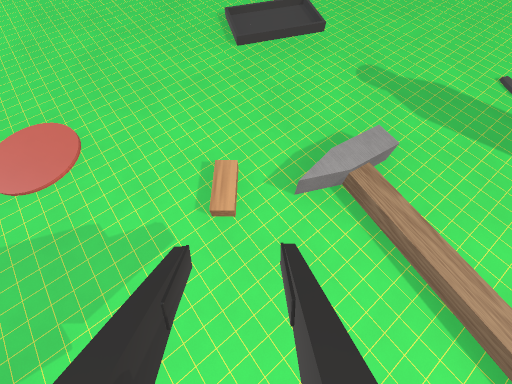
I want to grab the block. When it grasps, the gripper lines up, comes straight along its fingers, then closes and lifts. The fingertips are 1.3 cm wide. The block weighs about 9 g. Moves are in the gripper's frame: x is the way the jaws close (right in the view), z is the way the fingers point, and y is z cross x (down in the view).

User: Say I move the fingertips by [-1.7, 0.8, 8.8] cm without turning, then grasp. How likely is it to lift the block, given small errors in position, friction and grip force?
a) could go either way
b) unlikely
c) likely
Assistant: c

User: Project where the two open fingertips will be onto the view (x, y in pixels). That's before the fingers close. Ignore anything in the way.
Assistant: [196, 199] and [248, 197]
